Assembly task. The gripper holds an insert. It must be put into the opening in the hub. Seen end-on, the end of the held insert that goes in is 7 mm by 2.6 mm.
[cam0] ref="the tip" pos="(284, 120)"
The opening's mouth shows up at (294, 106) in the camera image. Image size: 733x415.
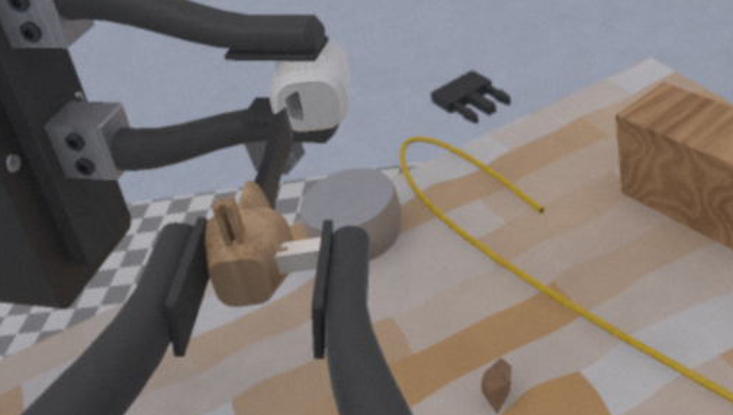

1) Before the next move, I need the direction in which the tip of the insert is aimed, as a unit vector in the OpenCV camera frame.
[0.00, -0.53, 0.85]
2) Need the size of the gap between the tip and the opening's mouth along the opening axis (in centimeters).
0.83 cm
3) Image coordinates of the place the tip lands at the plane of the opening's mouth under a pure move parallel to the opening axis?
(287, 101)
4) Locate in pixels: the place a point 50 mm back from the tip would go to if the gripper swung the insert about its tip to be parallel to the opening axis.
(257, 271)
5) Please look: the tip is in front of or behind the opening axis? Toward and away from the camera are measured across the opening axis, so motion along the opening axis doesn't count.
In front
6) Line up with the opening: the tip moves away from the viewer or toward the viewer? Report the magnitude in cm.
Away, 0.11 cm
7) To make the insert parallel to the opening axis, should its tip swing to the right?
No
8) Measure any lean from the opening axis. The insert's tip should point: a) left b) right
a
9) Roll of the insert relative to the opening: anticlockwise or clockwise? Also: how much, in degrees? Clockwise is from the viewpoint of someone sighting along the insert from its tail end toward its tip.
Anticlockwise, 4.3 deg
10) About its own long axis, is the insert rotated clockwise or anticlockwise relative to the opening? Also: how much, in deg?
Anticlockwise, 4.3 deg
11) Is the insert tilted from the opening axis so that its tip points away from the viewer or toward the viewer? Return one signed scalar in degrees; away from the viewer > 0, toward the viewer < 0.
3.3
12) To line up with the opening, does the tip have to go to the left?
No
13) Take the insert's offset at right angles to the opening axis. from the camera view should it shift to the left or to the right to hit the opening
to the right
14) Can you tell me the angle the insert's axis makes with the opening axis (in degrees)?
4.0 deg
